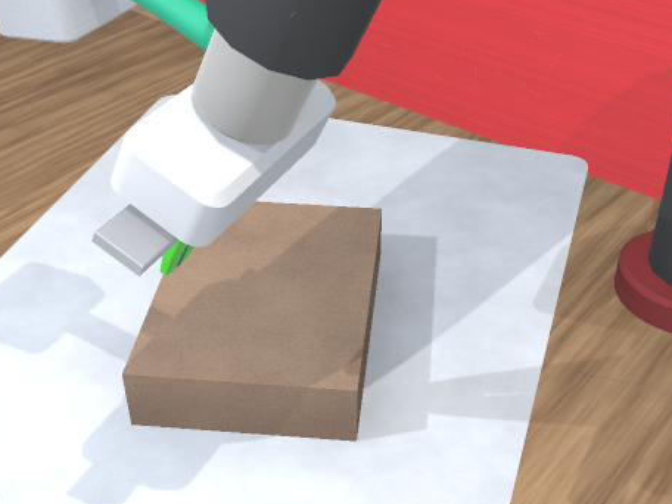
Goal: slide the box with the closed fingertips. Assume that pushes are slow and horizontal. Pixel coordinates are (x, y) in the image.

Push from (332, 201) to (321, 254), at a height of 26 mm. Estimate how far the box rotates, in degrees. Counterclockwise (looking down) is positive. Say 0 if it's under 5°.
-11
